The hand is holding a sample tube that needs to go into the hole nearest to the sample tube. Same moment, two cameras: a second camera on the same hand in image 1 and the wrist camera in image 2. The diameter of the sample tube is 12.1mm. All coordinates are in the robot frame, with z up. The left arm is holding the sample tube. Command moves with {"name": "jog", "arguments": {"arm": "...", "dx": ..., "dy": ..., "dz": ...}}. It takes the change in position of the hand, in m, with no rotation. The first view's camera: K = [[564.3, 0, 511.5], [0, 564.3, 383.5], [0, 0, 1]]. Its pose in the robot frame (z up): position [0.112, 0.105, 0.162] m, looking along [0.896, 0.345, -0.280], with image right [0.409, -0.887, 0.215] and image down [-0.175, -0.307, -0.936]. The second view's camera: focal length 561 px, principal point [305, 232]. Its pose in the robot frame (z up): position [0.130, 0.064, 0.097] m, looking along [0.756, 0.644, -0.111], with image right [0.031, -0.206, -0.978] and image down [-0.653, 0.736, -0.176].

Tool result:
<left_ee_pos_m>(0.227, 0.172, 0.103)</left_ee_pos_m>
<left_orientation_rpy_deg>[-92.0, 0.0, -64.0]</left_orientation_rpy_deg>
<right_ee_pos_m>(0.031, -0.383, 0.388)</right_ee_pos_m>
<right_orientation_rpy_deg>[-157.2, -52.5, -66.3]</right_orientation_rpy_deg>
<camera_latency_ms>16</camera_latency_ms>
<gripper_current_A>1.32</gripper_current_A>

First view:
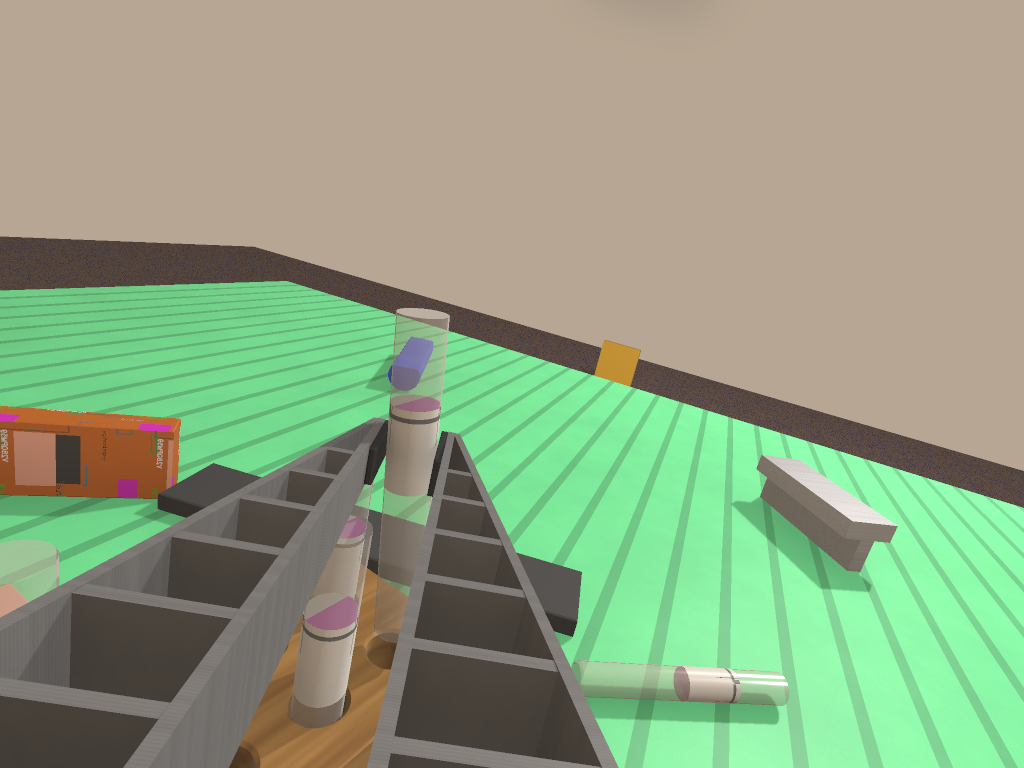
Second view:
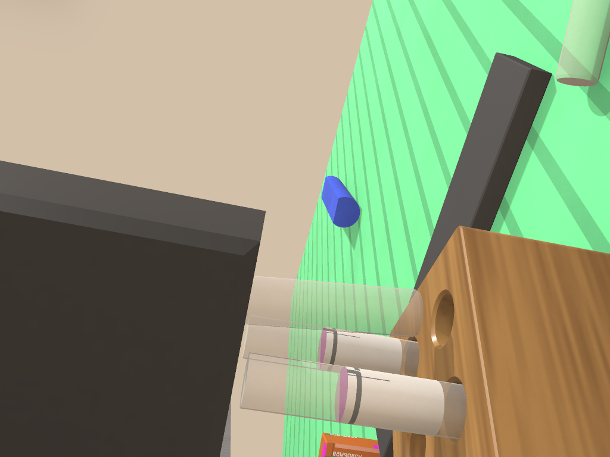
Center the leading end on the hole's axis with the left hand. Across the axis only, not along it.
{"name": "jog", "arguments": {"arm": "left", "dx": 0.000, "dy": 0.000, "dz": 0.000}}
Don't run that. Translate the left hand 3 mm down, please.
{"name": "jog", "arguments": {"arm": "left", "dx": 0.000, "dy": 0.000, "dz": -0.003}}
